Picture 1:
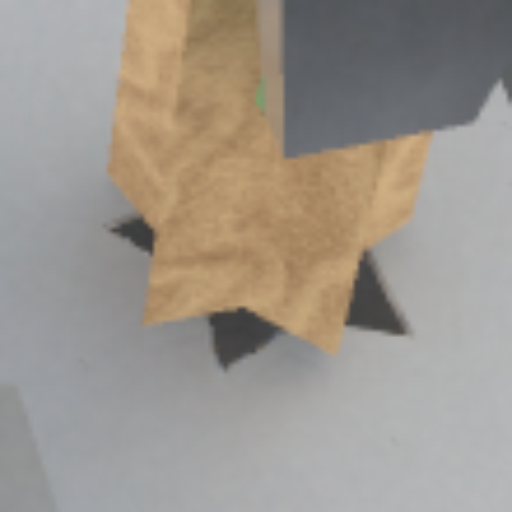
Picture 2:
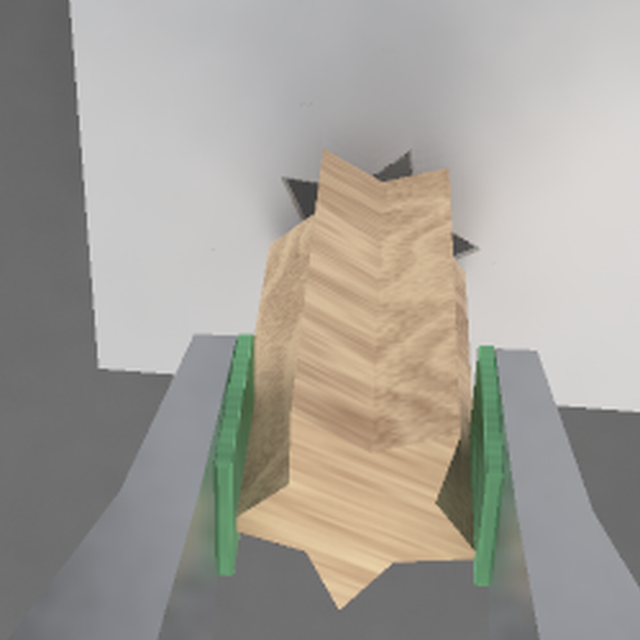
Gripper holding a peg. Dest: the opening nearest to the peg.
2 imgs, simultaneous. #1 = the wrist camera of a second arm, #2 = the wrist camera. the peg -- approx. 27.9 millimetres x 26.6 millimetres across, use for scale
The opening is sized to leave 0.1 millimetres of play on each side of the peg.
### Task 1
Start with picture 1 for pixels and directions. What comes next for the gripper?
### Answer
Tilt the peg's rear end 2 deg to the right and 2 deg nearer to the camera, pivoting on its tip. Twist it 24 deg anticlockwise, as seen from its rear end. Shift the peg 1.9 mm to the right and 0.7 mm further from the camera. Then push it straight in.
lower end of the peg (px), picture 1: [253, 235]
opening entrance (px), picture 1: [273, 240]
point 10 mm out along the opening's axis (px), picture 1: [290, 177]
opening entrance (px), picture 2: [370, 240]
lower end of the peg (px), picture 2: [373, 232]
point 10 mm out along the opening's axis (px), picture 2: [364, 280]
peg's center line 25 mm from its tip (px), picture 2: [367, 336]
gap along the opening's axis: 0.9 mm
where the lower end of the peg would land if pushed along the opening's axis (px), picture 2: [373, 228]
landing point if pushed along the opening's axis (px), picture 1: [251, 240]
